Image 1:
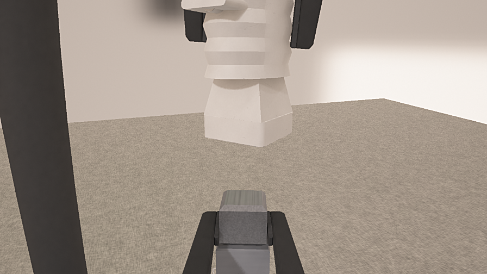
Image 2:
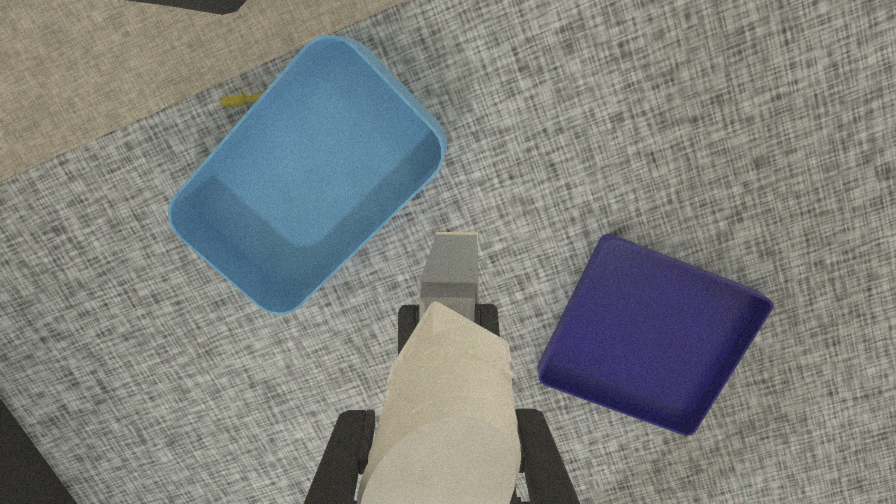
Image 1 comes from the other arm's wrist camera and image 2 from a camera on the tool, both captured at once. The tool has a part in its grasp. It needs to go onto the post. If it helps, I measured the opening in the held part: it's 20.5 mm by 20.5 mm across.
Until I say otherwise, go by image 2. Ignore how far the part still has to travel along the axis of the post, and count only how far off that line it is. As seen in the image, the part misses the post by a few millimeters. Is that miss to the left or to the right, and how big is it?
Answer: To the right, 2 mm
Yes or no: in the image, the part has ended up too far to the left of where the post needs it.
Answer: No
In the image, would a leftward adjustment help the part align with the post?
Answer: Yes
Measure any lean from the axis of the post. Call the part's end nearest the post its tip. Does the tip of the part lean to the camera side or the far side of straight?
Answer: It leans to the camera side, by 2°.
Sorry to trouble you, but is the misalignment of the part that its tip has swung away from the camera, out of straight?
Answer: No
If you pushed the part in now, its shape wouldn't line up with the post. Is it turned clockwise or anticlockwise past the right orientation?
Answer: It's turned clockwise past it.
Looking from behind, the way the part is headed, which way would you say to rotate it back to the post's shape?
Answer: Counterclockwise.
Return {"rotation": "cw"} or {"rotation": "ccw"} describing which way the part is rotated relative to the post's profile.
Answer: {"rotation": "cw"}
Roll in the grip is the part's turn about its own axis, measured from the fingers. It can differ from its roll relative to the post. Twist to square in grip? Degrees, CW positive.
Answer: -31°
